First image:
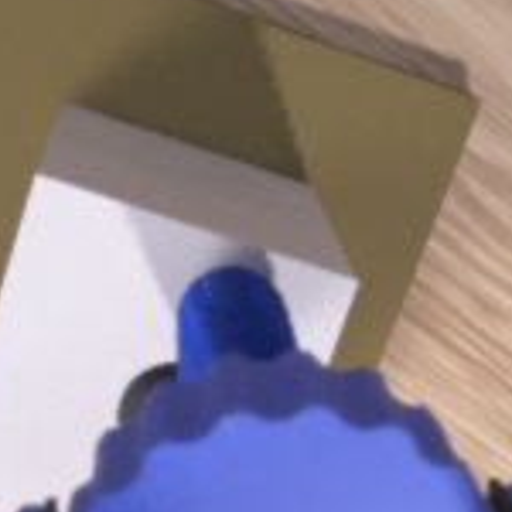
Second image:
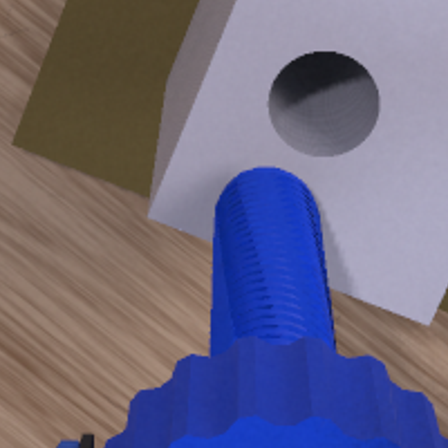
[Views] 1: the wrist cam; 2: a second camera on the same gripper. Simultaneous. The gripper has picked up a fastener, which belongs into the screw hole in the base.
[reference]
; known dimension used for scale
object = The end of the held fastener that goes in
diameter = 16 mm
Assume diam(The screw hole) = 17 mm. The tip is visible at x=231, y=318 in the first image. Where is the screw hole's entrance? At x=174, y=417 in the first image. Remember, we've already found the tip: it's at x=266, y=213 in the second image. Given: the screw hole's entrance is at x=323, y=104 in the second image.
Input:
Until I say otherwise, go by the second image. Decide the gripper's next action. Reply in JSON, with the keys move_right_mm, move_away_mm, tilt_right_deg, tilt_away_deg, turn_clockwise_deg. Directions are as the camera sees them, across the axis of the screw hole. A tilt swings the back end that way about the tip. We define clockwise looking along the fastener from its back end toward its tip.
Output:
{"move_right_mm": 10.4, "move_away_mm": -14.8, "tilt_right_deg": 0, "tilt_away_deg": 0, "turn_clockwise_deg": 0}

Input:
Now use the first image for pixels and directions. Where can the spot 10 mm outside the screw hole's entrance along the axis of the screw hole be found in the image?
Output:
x=175, y=440

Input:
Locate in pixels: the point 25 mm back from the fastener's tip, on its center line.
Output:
x=241, y=372

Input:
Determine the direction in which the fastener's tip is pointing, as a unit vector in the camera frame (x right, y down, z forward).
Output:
[-0.05, -0.36, 0.93]

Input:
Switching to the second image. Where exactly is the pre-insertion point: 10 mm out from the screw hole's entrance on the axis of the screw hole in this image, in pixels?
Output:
x=327, y=125

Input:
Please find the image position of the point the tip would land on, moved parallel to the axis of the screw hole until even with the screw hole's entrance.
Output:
x=265, y=201

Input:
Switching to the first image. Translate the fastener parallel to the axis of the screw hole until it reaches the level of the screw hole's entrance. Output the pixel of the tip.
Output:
x=229, y=308
